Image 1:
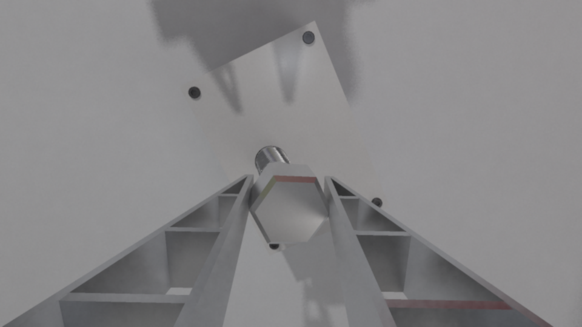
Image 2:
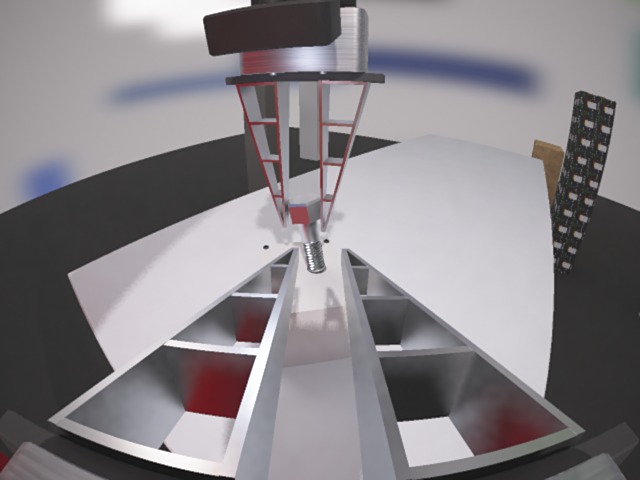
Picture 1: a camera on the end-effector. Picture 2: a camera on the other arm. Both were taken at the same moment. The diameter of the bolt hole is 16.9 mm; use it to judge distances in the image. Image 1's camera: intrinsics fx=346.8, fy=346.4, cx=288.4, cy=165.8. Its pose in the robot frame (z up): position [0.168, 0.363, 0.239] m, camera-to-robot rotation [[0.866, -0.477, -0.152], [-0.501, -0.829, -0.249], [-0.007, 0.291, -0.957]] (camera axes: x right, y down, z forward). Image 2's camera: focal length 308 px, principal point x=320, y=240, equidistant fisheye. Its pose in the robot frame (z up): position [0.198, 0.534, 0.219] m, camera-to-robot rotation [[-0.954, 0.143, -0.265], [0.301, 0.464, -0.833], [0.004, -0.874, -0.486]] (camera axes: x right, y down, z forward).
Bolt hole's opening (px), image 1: x=271, y=161
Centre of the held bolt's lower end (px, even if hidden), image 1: x=271, y=160
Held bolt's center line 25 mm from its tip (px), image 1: x=277, y=176
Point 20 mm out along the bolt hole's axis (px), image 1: x=269, y=174
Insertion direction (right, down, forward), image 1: [0.01, -0.29, 0.96]
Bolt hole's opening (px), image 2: x=316, y=268
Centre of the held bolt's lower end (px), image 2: x=316, y=267
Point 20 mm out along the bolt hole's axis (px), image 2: x=316, y=247
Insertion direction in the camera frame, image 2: [0.00, 0.87, 0.49]
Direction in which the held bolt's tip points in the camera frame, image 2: [0.16, 0.88, 0.44]
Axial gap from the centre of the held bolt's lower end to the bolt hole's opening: 1.4 mm
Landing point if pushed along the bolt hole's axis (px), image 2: x=316, y=268
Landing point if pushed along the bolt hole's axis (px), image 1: x=271, y=160
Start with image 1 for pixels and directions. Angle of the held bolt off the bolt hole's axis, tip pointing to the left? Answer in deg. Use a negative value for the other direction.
+10
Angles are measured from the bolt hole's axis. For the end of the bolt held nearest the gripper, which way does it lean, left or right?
right
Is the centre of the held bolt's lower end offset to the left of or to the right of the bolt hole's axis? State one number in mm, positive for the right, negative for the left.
-0.2
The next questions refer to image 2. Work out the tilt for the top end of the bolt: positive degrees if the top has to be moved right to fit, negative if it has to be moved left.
+9°
